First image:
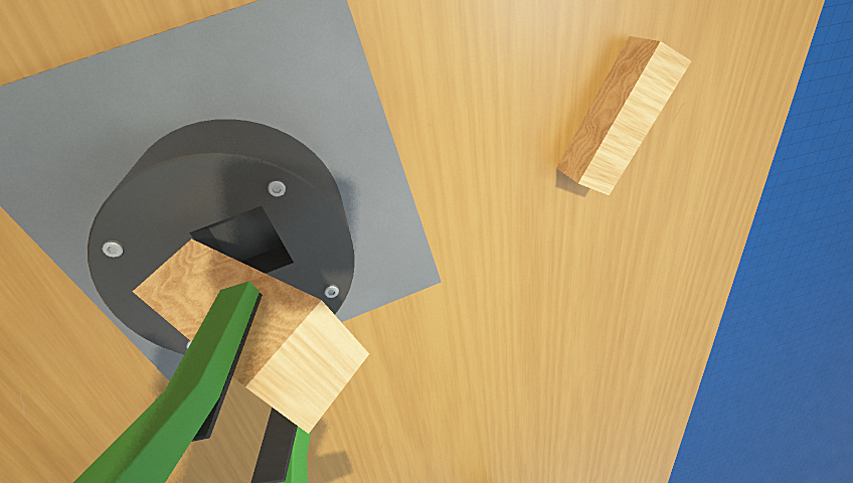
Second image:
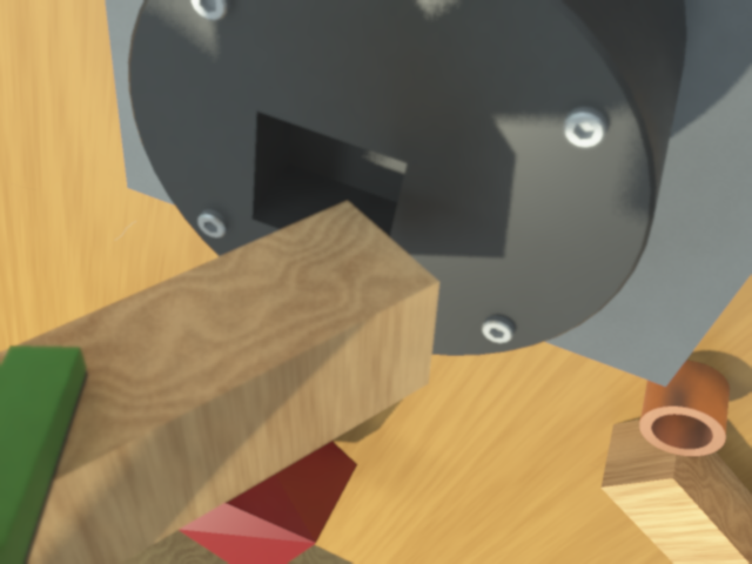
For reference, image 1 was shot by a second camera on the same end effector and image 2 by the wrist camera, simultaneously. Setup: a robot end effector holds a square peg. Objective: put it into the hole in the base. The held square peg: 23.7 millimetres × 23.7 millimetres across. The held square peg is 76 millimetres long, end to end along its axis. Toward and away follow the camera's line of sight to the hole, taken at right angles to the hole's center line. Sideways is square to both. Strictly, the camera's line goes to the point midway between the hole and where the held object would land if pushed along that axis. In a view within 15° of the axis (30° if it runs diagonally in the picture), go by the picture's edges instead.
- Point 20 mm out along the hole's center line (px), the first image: (239, 277)
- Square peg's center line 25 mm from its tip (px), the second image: (258, 359)
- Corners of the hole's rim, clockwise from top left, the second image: (256, 110), (406, 163), (382, 267), (252, 219)
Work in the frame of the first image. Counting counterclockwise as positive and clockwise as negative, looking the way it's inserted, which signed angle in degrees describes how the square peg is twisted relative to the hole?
10°
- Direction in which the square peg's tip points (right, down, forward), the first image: [-0.74, -0.20, 0.64]
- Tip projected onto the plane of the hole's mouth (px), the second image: (416, 232)
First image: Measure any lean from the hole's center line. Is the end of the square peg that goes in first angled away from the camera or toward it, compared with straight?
away
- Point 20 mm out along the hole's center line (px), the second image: (278, 271)
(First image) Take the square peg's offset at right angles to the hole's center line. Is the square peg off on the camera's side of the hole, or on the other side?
the other side
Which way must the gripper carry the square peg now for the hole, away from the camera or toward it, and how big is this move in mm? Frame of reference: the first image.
Toward the camera, 10.3 mm.
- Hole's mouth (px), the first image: (244, 248)
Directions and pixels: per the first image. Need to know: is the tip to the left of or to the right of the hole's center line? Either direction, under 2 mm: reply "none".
Left
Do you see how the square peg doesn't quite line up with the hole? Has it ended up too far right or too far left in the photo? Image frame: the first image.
It's ended up too far left.
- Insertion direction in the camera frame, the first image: [-0.27, -0.50, 0.82]
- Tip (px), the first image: (189, 286)
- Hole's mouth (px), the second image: (323, 193)
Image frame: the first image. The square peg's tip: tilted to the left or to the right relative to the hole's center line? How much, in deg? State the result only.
25° left
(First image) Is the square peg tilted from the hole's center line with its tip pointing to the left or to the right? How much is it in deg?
25° left
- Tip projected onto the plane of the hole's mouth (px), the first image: (196, 263)
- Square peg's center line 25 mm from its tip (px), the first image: (220, 307)
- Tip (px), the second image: (388, 293)
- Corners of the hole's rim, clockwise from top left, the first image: (189, 232), (261, 205), (293, 262), (228, 287)
